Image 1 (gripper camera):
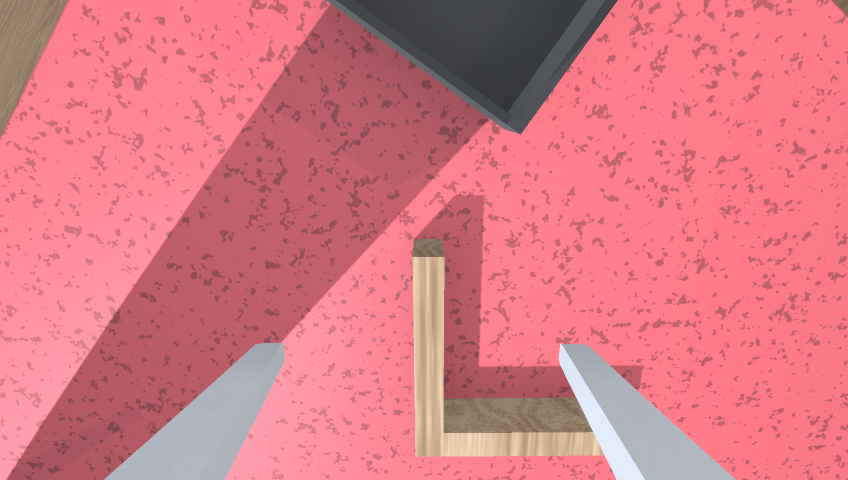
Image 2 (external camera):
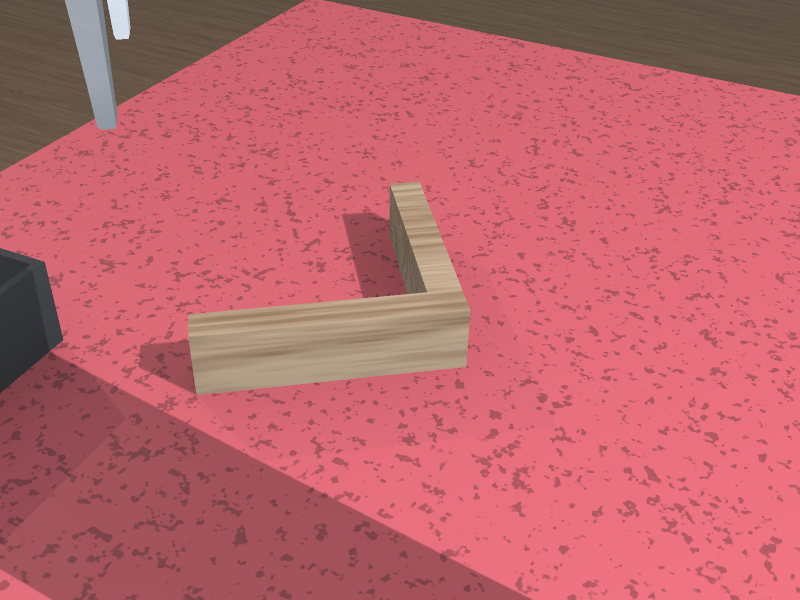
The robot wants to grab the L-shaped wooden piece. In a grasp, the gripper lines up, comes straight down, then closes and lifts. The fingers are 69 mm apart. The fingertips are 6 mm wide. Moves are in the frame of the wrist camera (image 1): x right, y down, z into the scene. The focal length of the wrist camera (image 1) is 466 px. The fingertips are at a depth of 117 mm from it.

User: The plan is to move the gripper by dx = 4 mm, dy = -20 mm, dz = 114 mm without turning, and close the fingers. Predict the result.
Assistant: It's held firmly, and lifts cleanly.

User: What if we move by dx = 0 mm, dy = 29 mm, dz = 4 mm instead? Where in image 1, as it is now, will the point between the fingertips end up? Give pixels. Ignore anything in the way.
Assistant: [422, 460]

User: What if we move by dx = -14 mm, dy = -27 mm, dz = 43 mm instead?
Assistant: [381, 243]

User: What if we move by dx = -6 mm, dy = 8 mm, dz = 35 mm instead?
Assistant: [402, 351]

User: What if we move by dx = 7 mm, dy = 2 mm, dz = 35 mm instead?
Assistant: [443, 332]
